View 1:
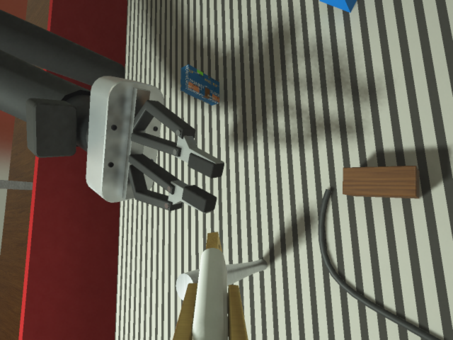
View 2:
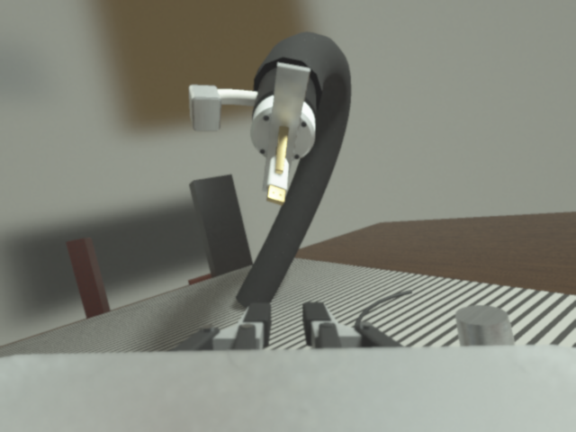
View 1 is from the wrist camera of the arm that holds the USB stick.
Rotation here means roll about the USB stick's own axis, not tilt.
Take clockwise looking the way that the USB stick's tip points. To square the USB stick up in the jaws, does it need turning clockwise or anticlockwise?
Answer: clockwise
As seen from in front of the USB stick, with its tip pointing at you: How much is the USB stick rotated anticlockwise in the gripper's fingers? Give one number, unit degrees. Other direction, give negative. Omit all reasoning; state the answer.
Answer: -12.9
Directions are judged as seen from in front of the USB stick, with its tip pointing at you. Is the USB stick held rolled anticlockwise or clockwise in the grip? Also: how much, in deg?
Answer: clockwise, 12.9°
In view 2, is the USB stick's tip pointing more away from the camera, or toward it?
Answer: toward
